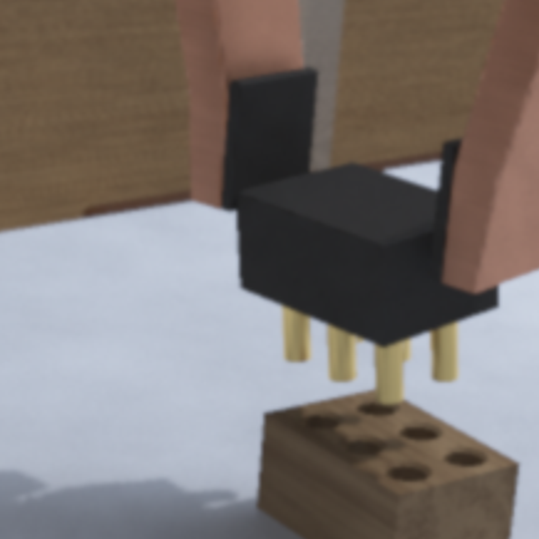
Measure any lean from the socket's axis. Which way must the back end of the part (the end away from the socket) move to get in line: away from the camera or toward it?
Away from the camera

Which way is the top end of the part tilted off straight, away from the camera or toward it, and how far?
Toward the camera, 2 degrees

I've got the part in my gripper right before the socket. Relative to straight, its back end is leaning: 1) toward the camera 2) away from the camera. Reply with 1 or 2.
1

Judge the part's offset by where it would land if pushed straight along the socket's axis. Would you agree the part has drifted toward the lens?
No

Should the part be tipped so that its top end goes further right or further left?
right

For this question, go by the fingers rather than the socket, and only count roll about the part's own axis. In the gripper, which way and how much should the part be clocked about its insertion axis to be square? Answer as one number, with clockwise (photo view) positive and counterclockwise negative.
-12°

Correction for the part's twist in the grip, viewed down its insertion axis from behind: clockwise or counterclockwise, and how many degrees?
Counterclockwise 12°

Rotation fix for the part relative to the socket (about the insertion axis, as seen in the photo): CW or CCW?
CW

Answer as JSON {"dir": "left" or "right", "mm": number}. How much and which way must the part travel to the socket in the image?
{"dir": "right", "mm": 5}

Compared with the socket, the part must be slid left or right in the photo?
Right
